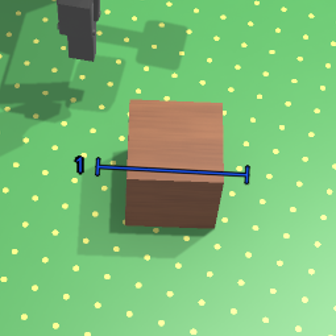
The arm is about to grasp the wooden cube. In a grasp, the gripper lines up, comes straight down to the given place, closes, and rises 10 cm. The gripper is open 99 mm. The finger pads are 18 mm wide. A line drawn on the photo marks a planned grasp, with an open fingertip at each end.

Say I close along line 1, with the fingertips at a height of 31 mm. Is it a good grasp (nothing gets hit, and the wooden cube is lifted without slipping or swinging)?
Yes
